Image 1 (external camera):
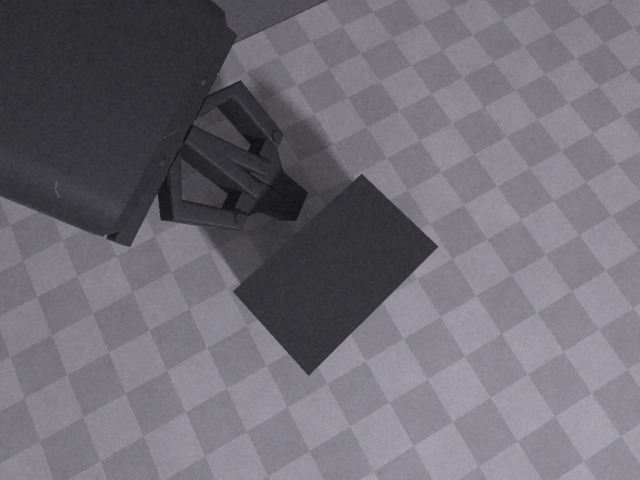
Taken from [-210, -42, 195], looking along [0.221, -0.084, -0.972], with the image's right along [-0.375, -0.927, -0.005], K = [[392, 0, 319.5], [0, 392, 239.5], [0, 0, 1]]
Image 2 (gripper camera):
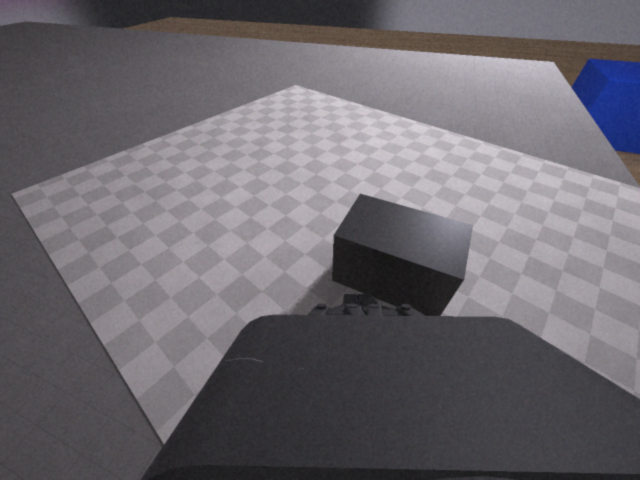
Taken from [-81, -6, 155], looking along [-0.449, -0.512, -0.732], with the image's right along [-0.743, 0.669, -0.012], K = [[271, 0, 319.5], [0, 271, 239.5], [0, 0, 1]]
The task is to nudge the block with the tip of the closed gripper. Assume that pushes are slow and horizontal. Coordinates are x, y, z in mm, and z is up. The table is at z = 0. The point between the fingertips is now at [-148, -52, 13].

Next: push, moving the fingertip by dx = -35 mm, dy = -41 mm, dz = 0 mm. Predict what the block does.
It slides, and turns clockwise by about 35° (seen from above).

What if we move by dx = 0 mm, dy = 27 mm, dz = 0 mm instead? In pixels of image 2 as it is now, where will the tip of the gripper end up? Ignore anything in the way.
[394, 340]

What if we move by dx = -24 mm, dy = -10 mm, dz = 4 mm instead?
[371, 269]
